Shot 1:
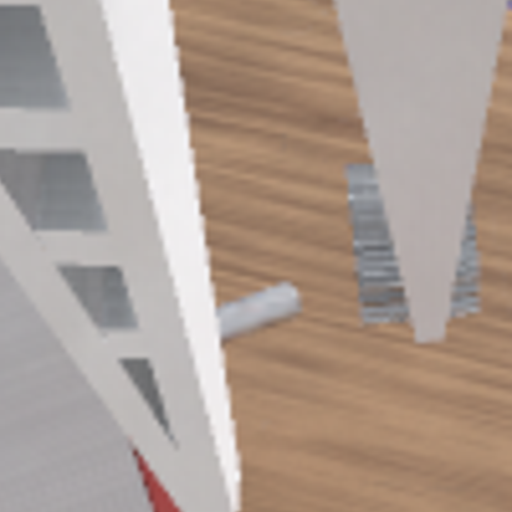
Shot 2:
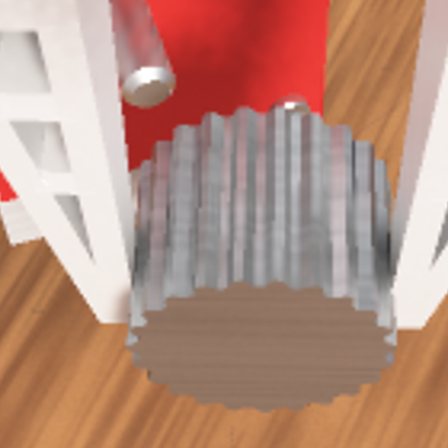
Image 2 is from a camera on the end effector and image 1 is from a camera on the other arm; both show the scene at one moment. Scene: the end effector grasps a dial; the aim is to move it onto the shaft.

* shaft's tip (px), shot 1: [296, 298]
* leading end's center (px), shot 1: [353, 246]
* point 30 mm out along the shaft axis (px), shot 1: [469, 235]
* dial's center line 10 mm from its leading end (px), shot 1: [414, 240]
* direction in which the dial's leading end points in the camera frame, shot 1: [-0.99, 0.11, -0.05]
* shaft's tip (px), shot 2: [151, 93]
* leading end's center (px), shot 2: [264, 189]
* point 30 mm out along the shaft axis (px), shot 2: [235, 335]
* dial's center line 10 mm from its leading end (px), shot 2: [263, 272]
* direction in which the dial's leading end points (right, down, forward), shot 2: [0.01, -0.89, 0.46]
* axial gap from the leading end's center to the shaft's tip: 13.1 mm
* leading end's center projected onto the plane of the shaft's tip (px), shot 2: [227, 92]
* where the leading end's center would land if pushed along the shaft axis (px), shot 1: [279, 272]

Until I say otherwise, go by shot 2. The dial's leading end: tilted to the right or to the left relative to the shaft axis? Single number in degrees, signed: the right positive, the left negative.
17.9

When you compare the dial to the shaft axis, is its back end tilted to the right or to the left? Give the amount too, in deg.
17.9° left

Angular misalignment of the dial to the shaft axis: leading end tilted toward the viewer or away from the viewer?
away

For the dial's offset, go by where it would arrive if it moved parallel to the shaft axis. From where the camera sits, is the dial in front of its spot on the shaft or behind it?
behind

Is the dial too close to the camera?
No.

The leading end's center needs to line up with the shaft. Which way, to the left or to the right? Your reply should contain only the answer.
left

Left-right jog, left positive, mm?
7.6 mm

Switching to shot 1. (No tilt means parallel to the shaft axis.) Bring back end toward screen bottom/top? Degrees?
Toward screen top, 13.8°

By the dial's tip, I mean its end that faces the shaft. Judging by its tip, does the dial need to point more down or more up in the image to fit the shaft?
down
